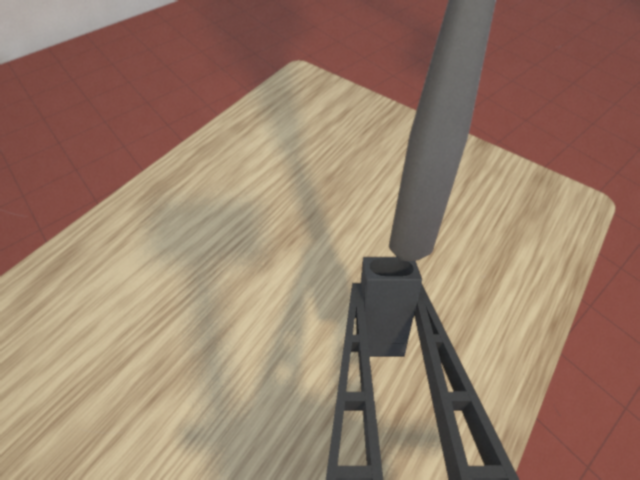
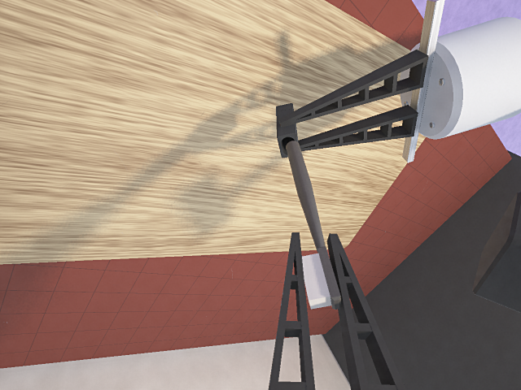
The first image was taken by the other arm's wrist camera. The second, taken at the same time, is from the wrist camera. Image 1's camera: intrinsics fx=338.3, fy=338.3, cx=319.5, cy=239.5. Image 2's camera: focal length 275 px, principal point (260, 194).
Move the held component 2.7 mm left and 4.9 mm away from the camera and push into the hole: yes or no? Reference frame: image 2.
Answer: No. Tilt the held component's rear end 5.9 degrees left, pivoting on its leading end. Then make that move, and slide it straight in.
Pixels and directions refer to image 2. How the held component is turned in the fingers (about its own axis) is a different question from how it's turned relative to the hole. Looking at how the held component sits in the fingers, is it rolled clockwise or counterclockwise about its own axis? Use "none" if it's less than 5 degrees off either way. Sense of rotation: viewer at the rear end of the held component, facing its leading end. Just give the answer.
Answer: Counterclockwise
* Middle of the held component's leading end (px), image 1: (408, 255)
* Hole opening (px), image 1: (391, 267)
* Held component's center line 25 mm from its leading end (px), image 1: (423, 197)
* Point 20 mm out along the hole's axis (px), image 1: (398, 222)
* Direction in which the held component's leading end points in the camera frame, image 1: [-0.01, 0.76, 0.65]
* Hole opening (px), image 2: (288, 146)
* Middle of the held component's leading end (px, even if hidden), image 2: (292, 146)
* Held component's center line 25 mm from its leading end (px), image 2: (298, 168)
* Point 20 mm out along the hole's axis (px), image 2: (290, 163)
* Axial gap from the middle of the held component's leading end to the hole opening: 8.1 mm
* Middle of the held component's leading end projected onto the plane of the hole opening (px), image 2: (291, 140)
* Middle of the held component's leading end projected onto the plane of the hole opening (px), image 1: (405, 272)
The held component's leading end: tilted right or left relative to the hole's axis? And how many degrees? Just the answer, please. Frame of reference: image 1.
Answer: 2.2 degrees left
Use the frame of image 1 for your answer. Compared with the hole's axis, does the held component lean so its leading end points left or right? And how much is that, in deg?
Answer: 2.2 degrees left
